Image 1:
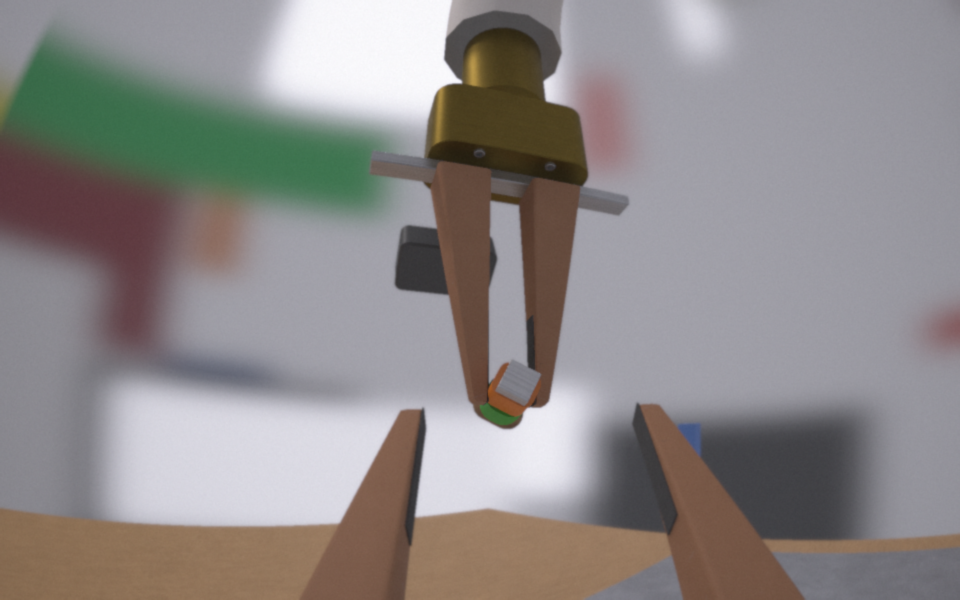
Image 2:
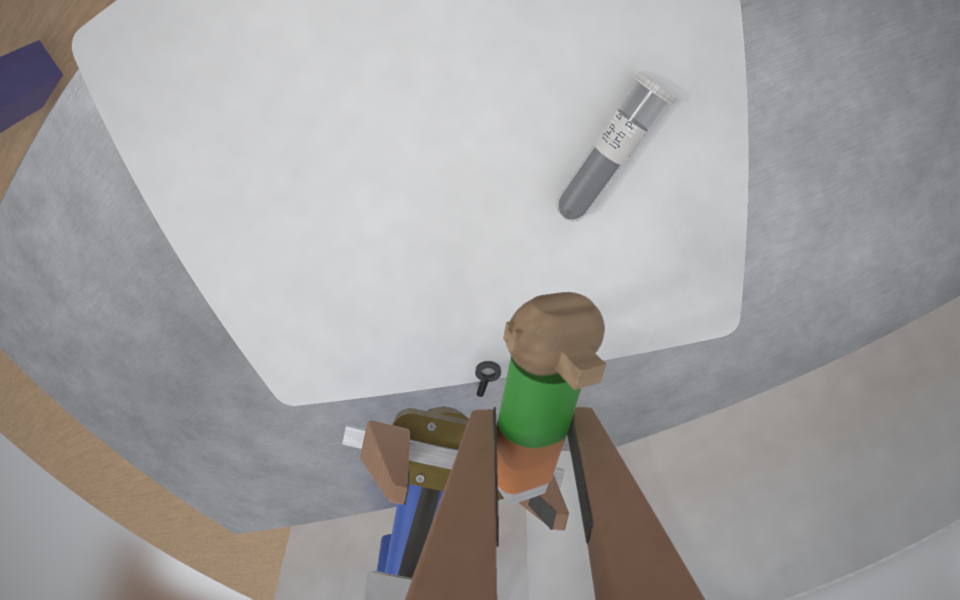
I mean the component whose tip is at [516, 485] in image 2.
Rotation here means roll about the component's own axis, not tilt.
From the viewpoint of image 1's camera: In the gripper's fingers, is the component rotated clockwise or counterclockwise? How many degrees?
27° clockwise
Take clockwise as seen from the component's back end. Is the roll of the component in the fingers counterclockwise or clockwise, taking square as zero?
Counterclockwise
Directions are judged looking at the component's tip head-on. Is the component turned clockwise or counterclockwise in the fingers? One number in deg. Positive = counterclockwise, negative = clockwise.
-27
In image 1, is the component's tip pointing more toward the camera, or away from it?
Toward
